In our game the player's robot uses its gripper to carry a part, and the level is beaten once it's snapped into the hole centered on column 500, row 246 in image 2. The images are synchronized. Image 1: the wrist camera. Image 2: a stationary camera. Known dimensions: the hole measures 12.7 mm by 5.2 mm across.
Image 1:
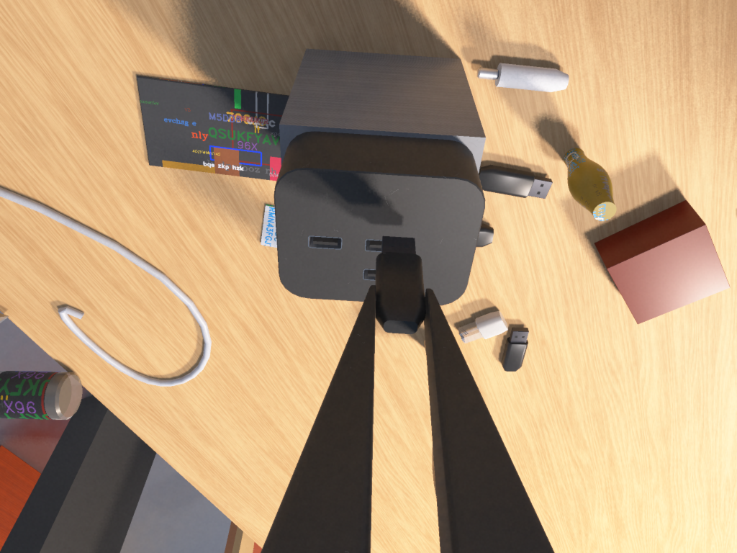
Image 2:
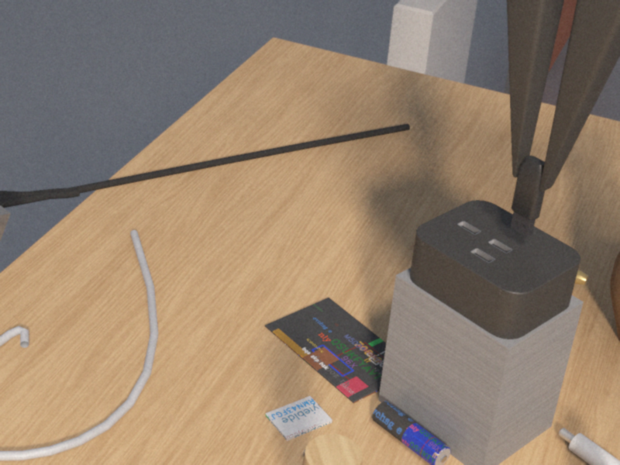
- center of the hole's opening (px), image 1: (382, 246)
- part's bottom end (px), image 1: (398, 241)
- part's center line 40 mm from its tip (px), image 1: (400, 316)
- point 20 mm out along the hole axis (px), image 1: (381, 278)
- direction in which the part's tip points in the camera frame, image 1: [0.02, -0.64, 0.77]
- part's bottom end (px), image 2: (521, 231)
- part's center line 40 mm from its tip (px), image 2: (534, 168)
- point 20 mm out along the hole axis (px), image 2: (506, 215)
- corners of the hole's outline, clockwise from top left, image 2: (488, 242), (494, 239), (512, 249), (506, 253)
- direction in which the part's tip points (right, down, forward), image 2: [-0.07, 0.83, 0.56]
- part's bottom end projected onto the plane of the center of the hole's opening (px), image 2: (518, 244)
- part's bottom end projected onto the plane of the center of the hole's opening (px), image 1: (397, 227)

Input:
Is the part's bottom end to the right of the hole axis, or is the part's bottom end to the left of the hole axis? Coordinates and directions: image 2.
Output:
right

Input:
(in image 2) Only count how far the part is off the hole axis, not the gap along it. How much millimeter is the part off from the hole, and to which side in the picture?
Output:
9 mm to the right

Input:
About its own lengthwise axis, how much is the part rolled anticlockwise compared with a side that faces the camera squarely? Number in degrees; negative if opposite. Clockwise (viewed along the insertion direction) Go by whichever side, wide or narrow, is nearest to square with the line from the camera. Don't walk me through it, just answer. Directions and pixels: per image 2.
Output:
-32

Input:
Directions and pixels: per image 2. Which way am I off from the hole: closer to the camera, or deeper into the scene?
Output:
Deeper into the scene.

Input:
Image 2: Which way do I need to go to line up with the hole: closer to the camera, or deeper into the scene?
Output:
Closer to the camera.
